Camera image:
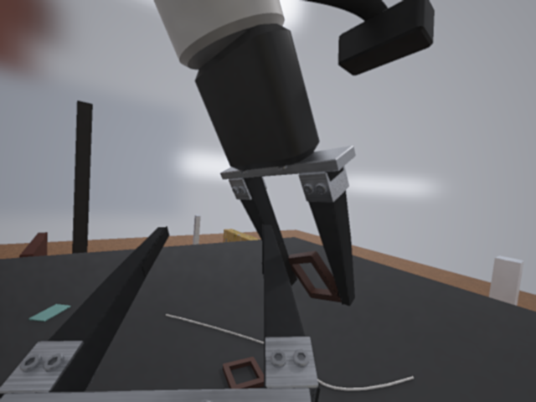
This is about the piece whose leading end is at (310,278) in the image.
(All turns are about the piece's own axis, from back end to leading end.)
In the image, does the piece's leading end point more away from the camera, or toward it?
toward

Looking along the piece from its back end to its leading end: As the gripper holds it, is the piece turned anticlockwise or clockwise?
clockwise
